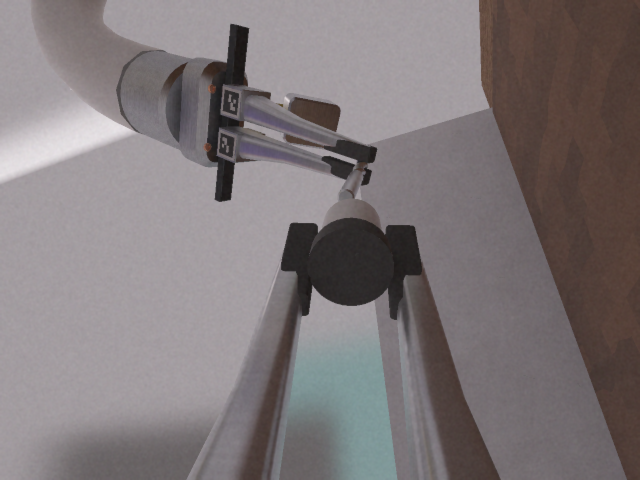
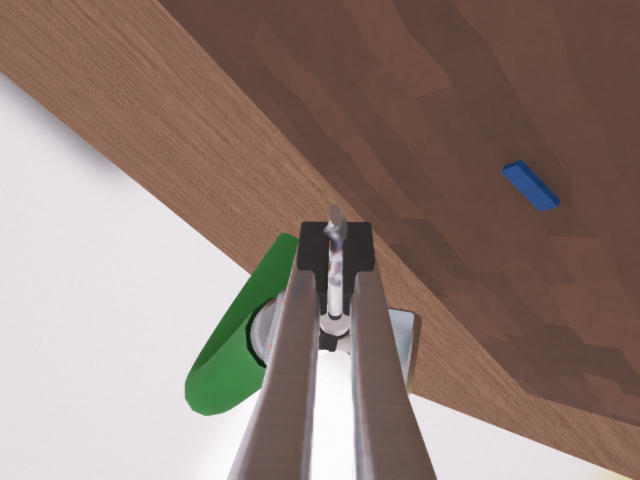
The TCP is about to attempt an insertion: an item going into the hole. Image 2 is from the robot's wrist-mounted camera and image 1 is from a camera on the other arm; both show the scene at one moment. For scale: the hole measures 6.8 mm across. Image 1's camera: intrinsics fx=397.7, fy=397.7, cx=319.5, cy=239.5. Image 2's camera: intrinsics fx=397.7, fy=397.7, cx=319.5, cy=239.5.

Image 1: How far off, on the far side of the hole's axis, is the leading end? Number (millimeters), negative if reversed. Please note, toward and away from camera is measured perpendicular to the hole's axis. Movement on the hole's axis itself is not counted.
-0.6
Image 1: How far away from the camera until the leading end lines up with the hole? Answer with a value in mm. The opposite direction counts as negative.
+0.6
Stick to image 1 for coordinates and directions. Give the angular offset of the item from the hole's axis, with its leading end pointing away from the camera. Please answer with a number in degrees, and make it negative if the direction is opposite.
-1
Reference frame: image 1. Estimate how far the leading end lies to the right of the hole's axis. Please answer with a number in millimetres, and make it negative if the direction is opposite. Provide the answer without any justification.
-2.5
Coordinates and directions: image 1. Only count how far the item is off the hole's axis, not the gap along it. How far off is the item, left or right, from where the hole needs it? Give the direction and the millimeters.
2.5 mm left
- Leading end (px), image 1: (345, 197)
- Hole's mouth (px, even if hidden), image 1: (351, 226)
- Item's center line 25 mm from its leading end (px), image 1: (353, 182)
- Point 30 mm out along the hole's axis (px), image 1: (352, 197)
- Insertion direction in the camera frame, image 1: [-0.08, 0.38, -0.92]
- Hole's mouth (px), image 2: (335, 313)
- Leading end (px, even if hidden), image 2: (335, 309)
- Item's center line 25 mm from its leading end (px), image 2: (335, 289)
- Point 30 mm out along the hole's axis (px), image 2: (335, 301)
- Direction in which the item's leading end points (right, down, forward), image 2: [0.03, 0.44, 0.90]
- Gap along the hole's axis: 26.6 mm
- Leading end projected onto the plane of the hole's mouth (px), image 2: (335, 318)
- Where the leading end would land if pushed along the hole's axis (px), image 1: (343, 223)
